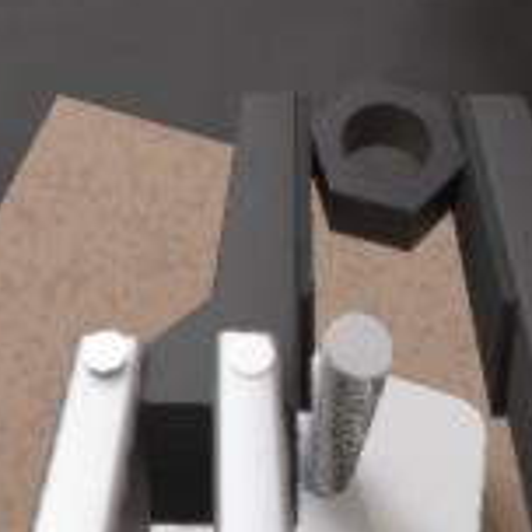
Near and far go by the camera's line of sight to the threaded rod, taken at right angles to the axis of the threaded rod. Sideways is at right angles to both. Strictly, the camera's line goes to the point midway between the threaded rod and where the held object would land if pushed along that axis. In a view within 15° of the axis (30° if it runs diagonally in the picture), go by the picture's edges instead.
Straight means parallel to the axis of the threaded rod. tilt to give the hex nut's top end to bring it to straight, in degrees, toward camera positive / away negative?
-5°
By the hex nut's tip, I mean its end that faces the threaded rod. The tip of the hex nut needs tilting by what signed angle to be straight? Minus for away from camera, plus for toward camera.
+5°
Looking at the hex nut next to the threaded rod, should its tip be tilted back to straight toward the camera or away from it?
Its tip should be tilted back toward the camera.
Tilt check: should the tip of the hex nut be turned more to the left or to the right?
left
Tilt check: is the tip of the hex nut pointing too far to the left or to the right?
right
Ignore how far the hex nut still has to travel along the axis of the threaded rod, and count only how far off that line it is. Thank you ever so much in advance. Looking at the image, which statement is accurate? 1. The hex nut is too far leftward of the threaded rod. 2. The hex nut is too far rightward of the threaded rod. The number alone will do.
1
